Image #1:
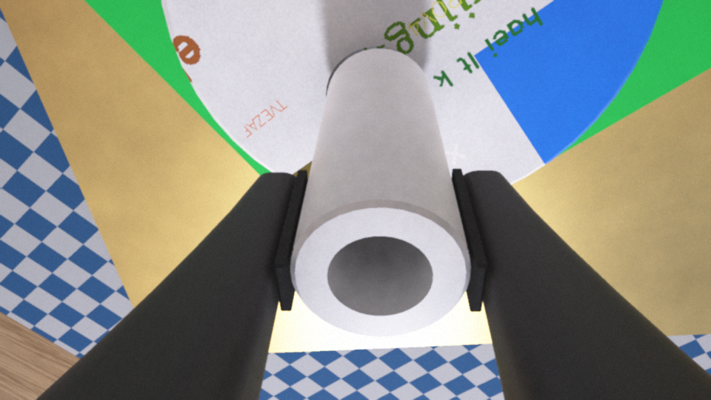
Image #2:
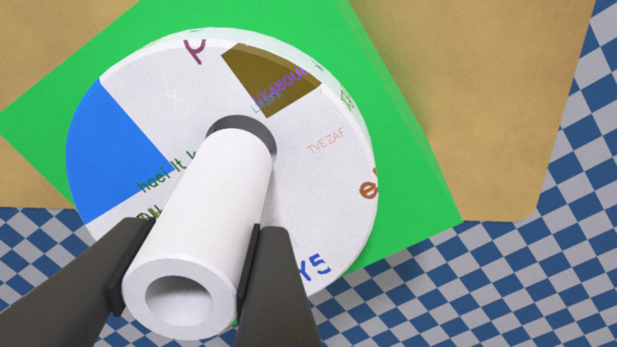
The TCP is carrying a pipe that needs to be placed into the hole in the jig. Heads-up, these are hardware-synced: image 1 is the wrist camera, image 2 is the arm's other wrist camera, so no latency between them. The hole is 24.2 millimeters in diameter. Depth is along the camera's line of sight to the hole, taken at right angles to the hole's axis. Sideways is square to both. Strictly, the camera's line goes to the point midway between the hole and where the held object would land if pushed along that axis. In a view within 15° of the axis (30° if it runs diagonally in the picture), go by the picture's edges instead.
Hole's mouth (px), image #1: (375, 96)
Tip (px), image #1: (378, 99)
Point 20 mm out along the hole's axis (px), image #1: (377, 132)
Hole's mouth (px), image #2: (240, 149)
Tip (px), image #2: (235, 162)
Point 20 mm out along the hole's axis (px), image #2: (227, 178)
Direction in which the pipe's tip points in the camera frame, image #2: [0.04, -0.48, 0.88]
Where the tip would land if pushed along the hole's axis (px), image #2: (239, 153)
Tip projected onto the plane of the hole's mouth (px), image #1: (378, 89)
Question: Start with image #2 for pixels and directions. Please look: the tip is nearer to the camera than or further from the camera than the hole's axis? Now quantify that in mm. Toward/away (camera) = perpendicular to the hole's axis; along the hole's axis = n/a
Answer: Further, 1.8 mm
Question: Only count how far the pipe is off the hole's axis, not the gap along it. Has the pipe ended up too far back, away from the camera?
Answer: Yes
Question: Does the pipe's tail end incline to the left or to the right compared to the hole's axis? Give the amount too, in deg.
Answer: Right, 1°
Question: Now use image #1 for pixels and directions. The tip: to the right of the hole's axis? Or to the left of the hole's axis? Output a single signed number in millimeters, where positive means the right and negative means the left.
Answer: +0.6
